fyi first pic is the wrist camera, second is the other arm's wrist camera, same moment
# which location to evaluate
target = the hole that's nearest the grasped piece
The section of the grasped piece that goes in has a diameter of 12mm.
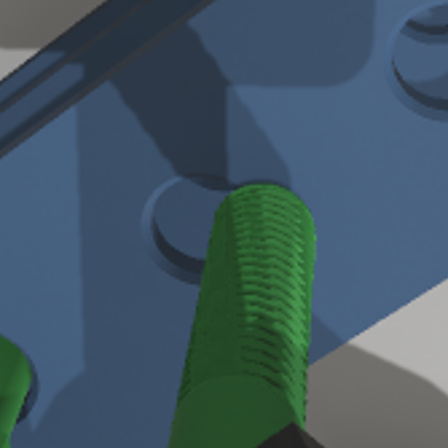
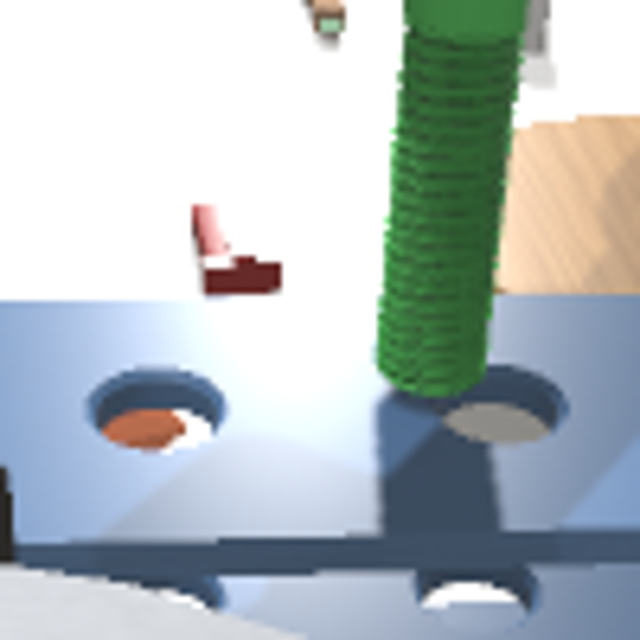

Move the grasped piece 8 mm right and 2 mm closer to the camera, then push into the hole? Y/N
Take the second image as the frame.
Yes. It's already straight, so go ahead.
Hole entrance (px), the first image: [201, 230]
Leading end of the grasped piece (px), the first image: [264, 228]
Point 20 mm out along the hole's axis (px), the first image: [182, 319]
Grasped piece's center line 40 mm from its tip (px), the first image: [236, 438]
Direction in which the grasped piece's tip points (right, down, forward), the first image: [0.15, -0.25, 0.96]
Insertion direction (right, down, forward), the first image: [0.15, -0.25, 0.96]
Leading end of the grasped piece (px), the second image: [430, 366]
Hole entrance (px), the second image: [499, 402]
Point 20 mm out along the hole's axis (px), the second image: [519, 235]
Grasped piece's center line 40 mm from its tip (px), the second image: [466, 9]
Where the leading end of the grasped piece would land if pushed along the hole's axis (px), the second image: [428, 386]
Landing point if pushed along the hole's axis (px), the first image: [265, 218]
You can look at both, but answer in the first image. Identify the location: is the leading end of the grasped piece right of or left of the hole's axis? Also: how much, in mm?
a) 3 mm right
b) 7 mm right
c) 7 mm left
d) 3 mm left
b
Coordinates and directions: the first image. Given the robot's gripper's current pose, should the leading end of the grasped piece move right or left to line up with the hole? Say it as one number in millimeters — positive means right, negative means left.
-7
